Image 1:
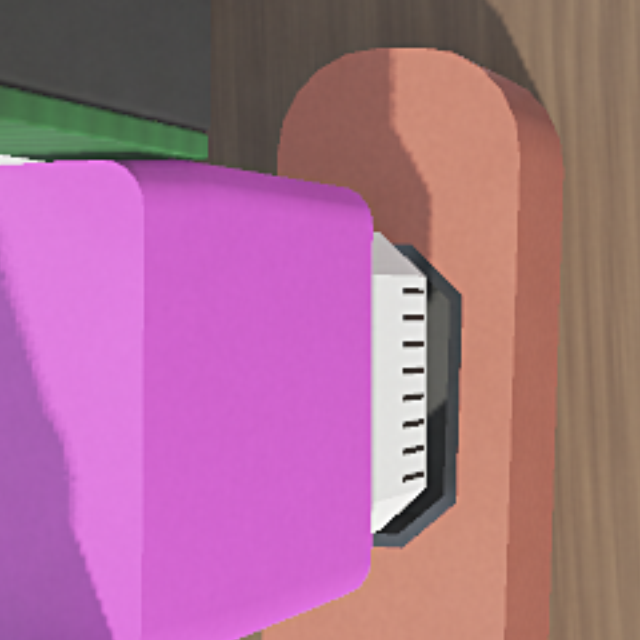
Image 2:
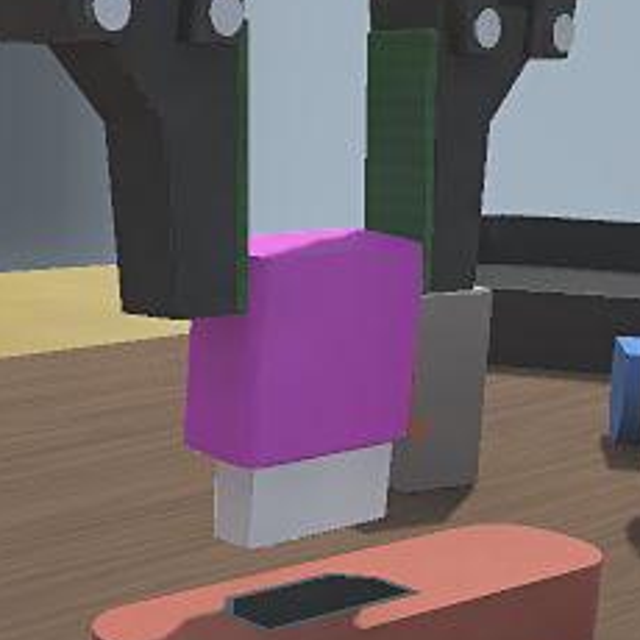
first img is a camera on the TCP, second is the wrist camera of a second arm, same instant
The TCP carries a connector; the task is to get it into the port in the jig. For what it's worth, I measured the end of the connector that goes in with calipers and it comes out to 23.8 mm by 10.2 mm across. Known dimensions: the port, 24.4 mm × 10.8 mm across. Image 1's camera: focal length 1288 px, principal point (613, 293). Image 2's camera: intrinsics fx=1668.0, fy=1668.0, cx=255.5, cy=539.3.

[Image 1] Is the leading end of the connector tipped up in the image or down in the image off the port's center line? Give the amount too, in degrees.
down, 1 degree
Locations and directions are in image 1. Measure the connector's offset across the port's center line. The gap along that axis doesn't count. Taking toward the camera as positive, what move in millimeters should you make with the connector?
-3 mm
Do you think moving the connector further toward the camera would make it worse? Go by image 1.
Yes
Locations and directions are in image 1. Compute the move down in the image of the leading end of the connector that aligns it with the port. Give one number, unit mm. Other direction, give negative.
1
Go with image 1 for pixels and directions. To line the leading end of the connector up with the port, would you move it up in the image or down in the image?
down
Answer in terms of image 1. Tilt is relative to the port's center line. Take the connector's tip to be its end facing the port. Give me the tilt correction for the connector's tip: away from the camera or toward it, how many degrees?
Away from the camera, 3°
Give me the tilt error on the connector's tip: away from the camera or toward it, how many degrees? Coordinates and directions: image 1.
Toward the camera, 3°
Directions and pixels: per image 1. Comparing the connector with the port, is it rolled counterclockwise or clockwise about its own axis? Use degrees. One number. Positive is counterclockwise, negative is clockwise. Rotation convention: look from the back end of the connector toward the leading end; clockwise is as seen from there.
2
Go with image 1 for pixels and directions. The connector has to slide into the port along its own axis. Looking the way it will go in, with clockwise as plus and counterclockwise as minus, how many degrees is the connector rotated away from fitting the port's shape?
-2°
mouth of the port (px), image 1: (390, 395)
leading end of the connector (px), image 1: (369, 381)
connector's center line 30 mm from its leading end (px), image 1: (113, 409)
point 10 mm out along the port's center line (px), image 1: (336, 404)
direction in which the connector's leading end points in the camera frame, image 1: [0.32, 0.01, 0.95]
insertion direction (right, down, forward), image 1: [0.26, 0.00, 0.96]
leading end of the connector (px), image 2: (289, 523)
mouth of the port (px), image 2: (312, 598)
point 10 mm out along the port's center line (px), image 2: (316, 522)
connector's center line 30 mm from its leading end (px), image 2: (310, 285)
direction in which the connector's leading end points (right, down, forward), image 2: [-0.07, 0.94, 0.33]
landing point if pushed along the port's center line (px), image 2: (286, 596)
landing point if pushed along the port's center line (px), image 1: (418, 374)
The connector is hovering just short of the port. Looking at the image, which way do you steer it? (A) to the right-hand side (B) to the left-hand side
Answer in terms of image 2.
A
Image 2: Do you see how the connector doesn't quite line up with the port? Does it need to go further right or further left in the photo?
It needs to go further right.
